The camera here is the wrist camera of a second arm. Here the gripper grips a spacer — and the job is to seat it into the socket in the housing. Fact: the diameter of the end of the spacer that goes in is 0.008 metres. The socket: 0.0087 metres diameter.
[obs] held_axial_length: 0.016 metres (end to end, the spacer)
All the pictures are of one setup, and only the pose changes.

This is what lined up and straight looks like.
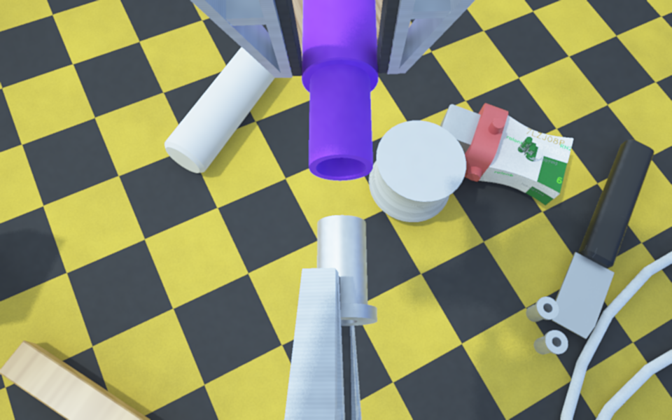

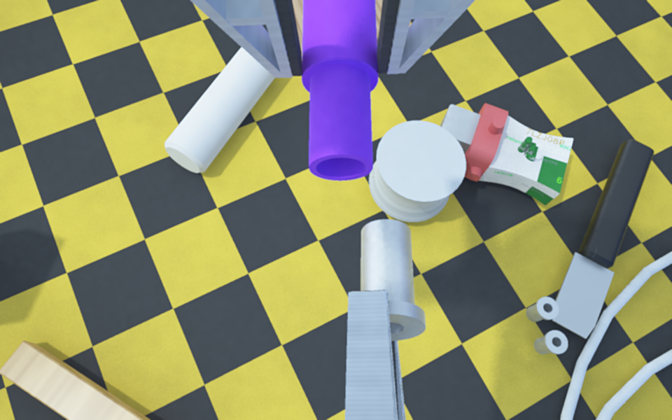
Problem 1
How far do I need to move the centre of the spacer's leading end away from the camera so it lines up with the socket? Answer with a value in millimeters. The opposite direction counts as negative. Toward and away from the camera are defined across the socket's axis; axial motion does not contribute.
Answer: 1.1
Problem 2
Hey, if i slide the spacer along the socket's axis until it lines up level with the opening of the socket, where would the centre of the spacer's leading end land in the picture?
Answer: [383, 164]
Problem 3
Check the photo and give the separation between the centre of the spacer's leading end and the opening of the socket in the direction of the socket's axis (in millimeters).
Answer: 12.1

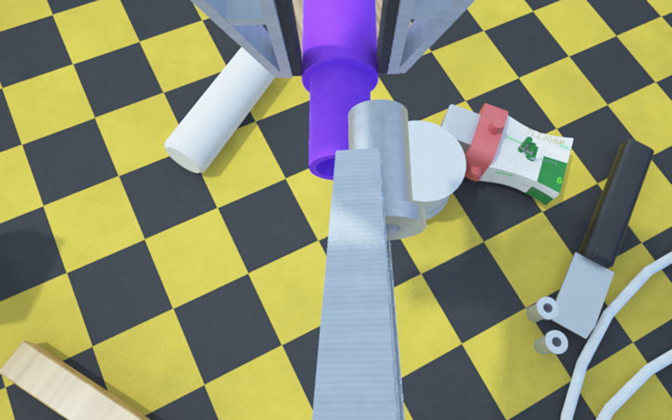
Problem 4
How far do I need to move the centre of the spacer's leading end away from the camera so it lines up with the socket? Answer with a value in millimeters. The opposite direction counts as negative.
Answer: 19.8
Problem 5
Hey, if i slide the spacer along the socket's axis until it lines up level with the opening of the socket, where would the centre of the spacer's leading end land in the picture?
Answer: [377, 107]
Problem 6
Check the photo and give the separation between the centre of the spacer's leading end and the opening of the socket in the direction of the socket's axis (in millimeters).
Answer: 1.1

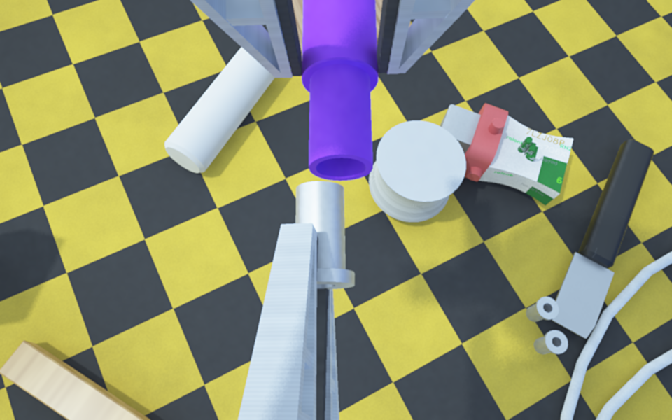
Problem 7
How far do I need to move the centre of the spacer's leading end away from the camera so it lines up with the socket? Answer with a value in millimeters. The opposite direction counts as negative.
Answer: 1.6
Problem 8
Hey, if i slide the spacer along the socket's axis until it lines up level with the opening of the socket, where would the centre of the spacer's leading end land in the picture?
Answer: [320, 164]
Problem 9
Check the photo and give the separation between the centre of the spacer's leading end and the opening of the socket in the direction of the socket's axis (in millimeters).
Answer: 4.4

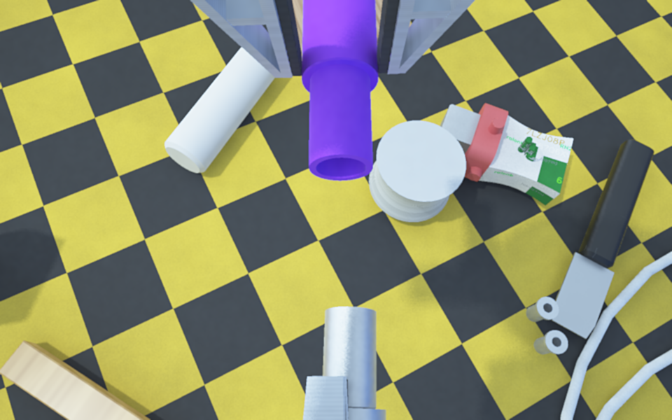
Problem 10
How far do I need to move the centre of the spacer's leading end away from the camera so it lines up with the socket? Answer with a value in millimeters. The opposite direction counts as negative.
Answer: 0.1
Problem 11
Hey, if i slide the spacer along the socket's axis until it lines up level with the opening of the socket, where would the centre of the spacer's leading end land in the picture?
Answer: [348, 167]
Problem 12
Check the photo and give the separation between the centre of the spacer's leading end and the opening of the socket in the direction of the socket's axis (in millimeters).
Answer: 24.6

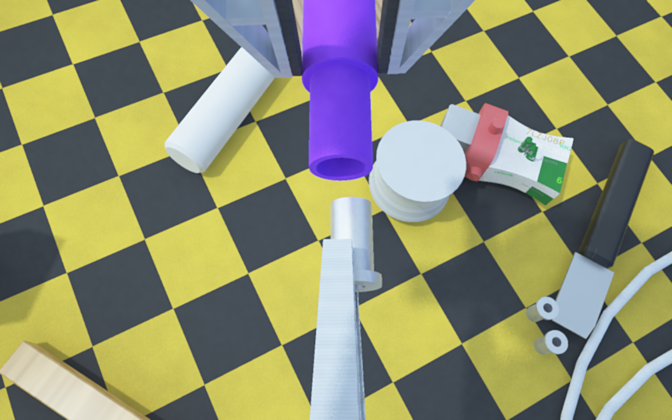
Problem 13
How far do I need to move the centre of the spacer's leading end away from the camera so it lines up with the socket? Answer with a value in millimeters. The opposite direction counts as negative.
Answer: -12.7
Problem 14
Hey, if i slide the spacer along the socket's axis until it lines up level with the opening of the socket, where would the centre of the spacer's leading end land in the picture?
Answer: [350, 194]
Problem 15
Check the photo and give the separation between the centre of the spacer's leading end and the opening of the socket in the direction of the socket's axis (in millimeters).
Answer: 2.0

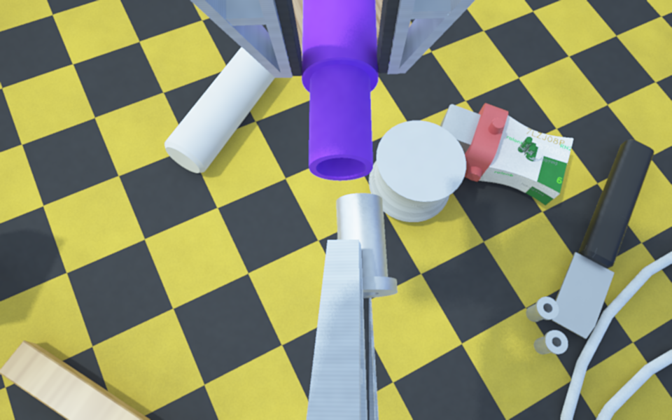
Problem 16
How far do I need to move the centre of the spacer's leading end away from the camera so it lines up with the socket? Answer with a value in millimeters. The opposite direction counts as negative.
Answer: -2.3
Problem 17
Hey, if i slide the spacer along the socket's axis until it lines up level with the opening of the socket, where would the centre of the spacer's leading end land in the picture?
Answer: [358, 173]
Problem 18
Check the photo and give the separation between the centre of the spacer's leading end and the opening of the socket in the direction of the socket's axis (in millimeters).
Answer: 5.2

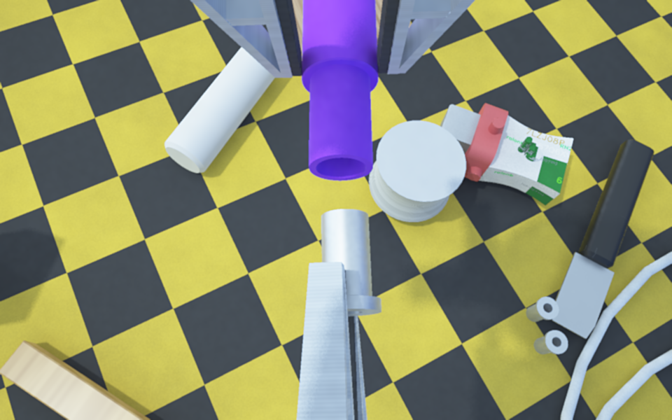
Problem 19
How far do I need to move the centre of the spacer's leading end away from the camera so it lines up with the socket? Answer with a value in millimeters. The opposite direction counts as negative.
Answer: -1.2
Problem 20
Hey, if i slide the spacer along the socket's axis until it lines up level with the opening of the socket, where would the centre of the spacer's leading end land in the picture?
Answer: [344, 171]
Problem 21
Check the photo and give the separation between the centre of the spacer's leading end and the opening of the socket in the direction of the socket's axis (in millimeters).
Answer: 8.3
